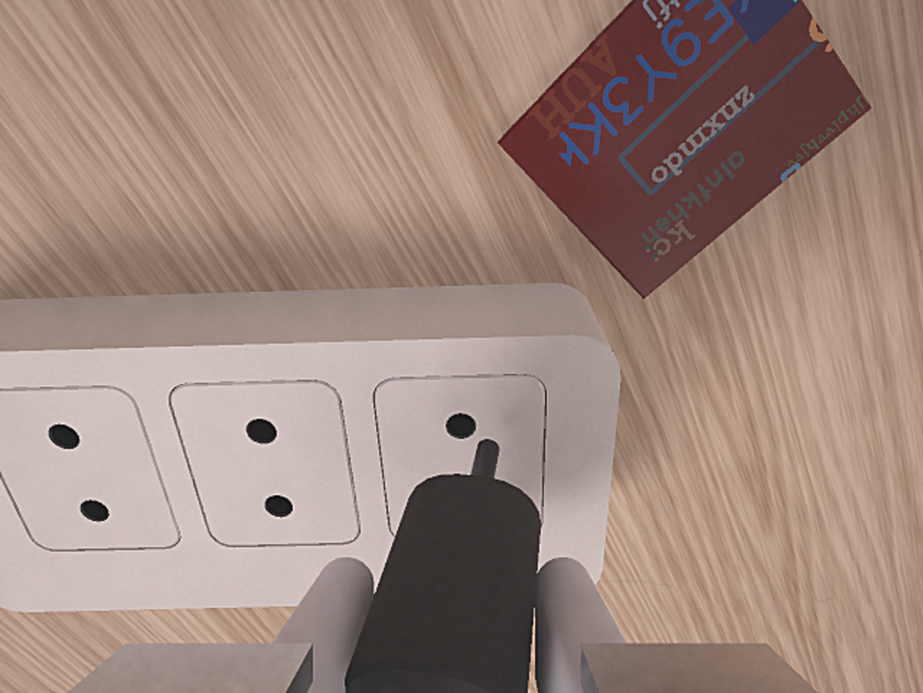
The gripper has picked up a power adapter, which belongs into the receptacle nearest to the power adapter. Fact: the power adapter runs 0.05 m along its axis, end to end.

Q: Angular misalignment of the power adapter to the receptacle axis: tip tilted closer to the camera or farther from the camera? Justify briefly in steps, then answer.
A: If it were straight, the power adapter would be seen about 39° from end-on
It's seen about 43° from end-on
Its rear end leans 43 - 39 = 4° farther from the camera, so its tip points closer to the camera
Answer: Closer
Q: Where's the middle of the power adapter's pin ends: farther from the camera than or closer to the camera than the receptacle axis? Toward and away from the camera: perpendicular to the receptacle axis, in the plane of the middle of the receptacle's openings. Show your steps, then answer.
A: Tip at [488, 483], receptacle at [462, 465]
Gap along the axis ≈ 4.3 mm
Pushed straight in, it lands at [487, 470]
Its miss has a component of 5.4 px farther from the camera
Scale that way ≈ 3.95 px/mm
Offset = 5.4 / 3.95 = 1.4 mm
Answer: Farther
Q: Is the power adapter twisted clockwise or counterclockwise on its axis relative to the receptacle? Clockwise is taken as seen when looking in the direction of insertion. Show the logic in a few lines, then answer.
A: Across its tip, its midline runs from [477, 482] to [498, 485]
Matched to the receptacle, that would run from [477, 483] to [498, 484]
So it's rolled about 2° clockwise
Answer: Clockwise
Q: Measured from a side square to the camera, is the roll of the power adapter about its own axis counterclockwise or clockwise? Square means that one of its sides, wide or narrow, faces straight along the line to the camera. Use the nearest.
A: Counterclockwise
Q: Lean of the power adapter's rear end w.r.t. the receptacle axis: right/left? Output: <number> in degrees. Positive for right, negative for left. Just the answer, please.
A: -9
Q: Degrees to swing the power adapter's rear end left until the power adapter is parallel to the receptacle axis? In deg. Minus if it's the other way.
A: -9
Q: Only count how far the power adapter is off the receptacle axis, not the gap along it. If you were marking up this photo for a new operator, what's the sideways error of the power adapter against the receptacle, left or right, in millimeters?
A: Right, 5.1 mm
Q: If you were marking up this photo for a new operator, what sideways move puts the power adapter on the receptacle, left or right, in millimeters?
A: Left, 5.1 mm
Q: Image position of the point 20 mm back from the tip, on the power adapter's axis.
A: [472, 565]
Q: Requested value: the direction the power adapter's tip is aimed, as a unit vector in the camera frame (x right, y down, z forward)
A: [0.16, -0.50, 0.85]
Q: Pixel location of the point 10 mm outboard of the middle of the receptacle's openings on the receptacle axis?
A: [462, 497]
